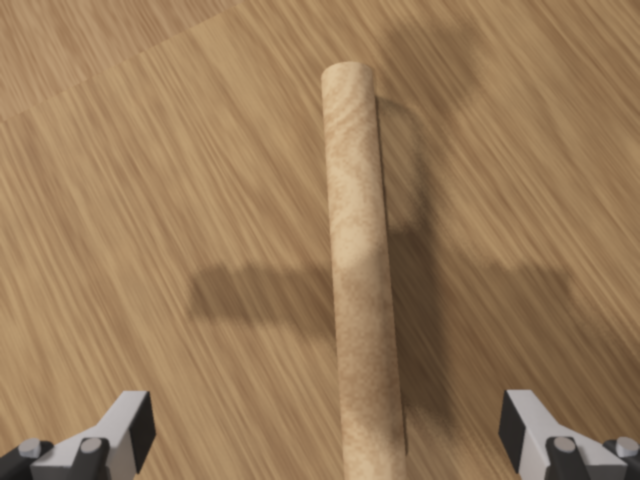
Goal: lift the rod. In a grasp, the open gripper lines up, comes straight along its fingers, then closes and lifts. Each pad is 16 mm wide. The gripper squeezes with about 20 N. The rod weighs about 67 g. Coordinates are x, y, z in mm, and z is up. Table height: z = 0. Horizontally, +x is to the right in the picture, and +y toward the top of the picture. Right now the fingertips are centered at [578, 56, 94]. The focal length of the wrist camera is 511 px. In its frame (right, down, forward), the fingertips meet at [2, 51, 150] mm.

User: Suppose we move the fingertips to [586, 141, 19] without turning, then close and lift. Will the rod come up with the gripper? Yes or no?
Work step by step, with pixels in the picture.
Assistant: Open fingertips: [235, 213] and [449, 212]
Their height above the table: 19 mm
Way in: clear.
The fingers overlap it by 15 mm from their tips.
Width at the pads: 26 mm
Once gripped, the pads press on it about 5° from head-on.
Weight: about 67 g
Center of mass: [359, 257]
The pads can hold that.
Answer: Yes

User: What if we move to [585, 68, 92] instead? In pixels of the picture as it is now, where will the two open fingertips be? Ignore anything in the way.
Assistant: [182, 372] and [518, 371]

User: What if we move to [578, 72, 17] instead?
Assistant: [212, 362] and [440, 361]
